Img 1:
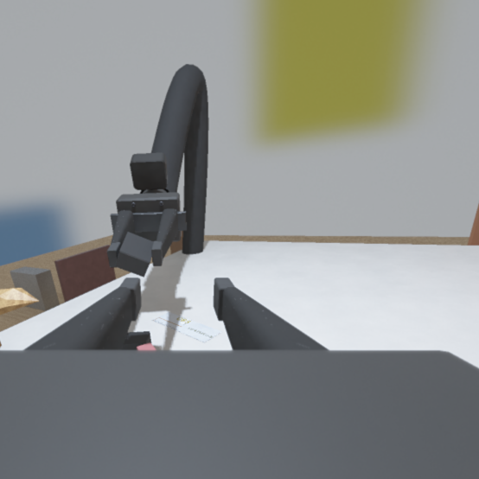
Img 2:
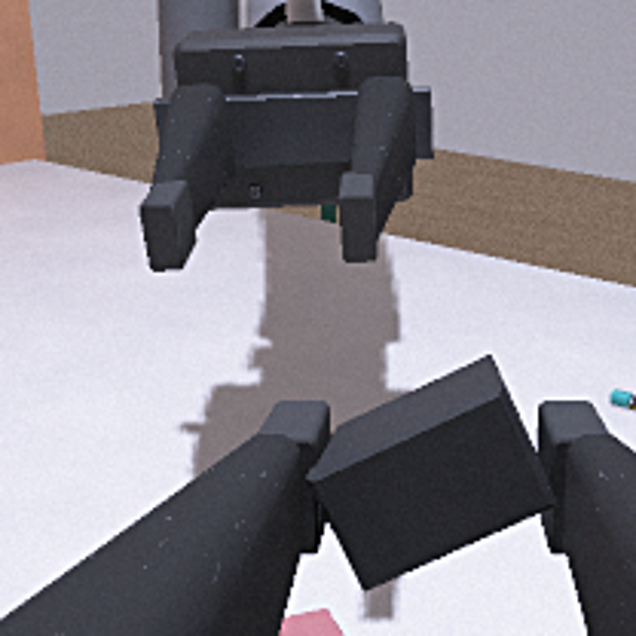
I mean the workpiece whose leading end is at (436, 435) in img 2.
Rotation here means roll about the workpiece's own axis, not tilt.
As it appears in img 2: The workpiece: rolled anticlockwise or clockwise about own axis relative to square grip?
anticlockwise
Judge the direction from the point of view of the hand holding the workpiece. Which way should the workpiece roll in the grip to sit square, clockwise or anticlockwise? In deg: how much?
clockwise, 25.4°
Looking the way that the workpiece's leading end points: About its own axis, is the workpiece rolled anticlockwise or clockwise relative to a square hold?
anticlockwise
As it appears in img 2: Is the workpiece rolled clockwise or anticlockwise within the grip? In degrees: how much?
anticlockwise, 25.4°
